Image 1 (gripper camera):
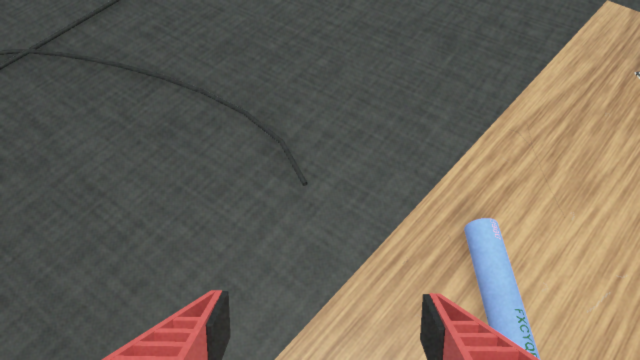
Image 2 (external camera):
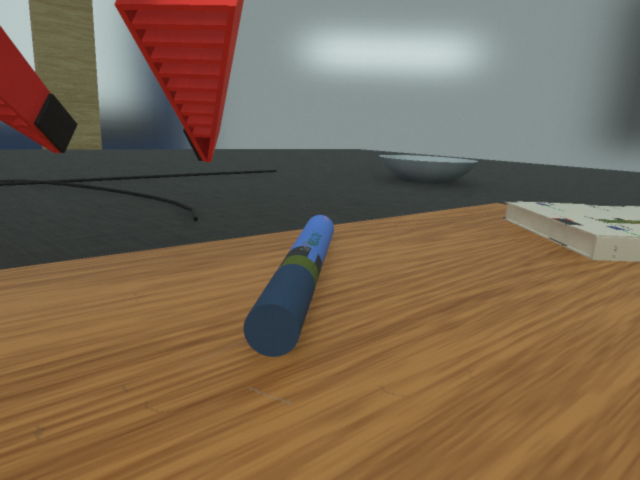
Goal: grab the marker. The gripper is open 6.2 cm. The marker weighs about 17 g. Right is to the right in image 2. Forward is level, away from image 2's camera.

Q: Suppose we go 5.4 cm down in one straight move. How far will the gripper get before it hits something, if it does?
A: About 4.8 cm
